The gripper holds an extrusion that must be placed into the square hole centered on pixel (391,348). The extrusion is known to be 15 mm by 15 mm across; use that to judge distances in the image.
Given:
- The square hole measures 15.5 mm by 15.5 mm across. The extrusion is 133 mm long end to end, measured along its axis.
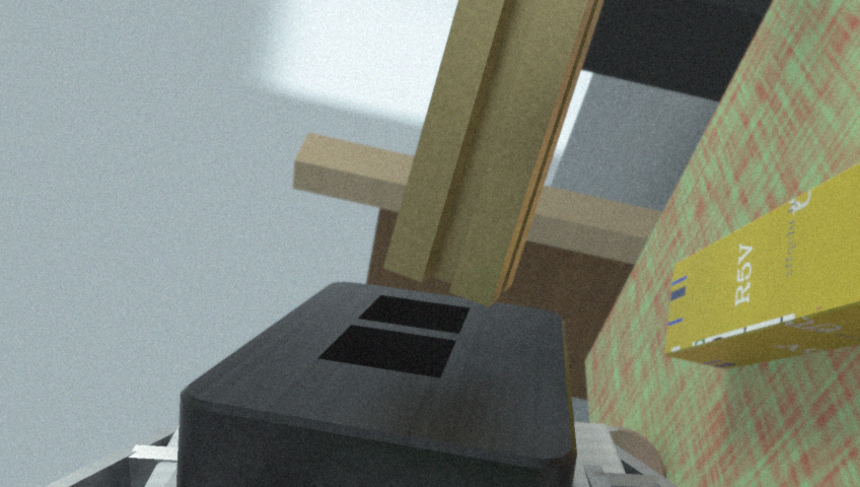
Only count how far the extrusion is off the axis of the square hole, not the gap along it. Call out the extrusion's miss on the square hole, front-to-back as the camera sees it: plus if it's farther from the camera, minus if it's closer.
+6.5 mm
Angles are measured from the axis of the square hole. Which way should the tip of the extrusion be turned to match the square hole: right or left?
Right
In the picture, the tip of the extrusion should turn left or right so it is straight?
right
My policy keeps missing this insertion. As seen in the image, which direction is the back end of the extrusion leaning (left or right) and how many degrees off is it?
Right, 10 degrees
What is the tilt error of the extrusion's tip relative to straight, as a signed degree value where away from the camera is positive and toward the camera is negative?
+3°
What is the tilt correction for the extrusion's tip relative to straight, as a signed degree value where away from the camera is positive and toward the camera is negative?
-3°
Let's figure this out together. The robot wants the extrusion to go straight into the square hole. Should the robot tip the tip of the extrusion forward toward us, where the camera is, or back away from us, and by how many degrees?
Forward toward us, 3 degrees.
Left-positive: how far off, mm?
-7.0 mm
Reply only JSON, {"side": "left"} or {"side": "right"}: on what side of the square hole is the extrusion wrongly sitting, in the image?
{"side": "right"}
